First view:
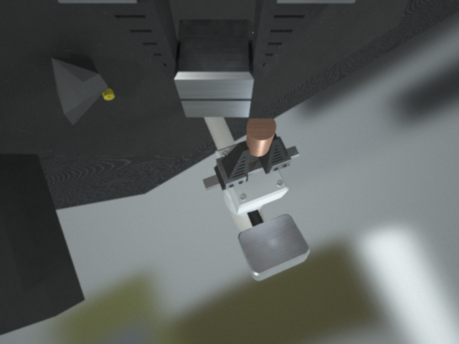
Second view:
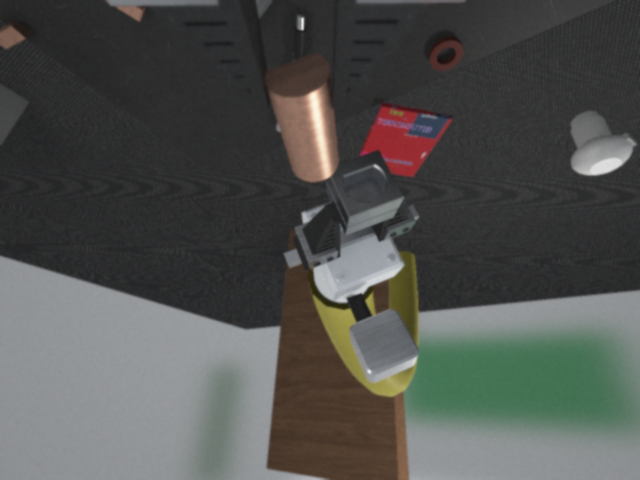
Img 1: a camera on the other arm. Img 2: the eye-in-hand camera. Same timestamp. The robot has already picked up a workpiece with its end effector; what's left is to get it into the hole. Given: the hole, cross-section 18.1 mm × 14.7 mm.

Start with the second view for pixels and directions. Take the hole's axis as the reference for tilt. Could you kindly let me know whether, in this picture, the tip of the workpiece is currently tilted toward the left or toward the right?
The tip is tilted toward the right.
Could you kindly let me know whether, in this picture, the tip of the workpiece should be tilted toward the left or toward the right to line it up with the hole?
The tip should be tilted toward the left.
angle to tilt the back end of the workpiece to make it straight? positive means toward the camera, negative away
+5°
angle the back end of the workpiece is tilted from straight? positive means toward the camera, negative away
-5°
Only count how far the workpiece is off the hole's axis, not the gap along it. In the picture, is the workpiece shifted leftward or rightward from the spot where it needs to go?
It's shifted leftward.
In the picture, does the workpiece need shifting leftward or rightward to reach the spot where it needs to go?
It needs shifting rightward.
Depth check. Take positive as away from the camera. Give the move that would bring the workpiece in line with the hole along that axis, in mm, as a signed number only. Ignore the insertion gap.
+10.9
